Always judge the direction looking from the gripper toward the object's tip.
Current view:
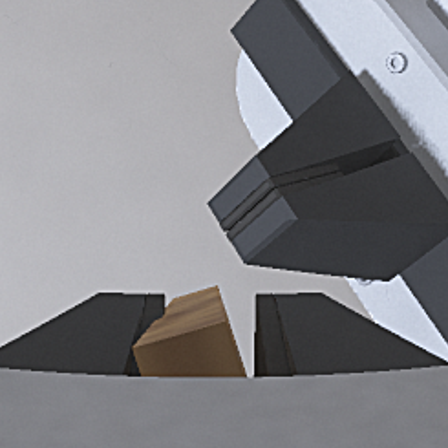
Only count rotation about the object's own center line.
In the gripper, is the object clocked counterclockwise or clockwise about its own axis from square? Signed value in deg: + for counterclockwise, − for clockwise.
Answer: 17
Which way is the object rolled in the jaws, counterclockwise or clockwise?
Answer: Counterclockwise
